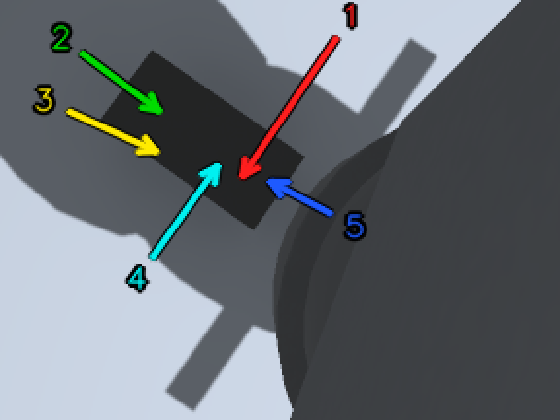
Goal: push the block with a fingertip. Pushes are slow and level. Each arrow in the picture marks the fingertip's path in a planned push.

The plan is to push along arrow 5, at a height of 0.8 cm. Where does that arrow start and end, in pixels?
From (330, 213) to (270, 181)

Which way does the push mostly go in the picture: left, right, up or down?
left

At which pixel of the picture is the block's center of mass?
(206, 144)

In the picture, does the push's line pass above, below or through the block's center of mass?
Through it

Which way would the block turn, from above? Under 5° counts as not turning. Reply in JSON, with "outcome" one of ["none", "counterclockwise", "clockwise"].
{"outcome": "none"}
